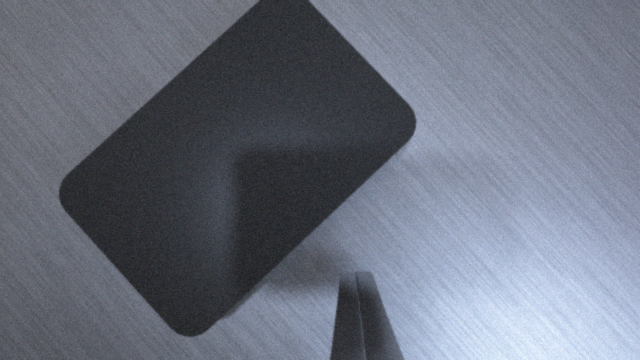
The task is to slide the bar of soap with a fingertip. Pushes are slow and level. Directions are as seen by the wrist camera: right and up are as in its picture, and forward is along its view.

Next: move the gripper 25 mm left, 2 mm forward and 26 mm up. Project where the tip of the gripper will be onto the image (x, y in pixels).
(269, 190)

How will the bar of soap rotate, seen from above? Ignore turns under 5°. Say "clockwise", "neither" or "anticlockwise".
neither
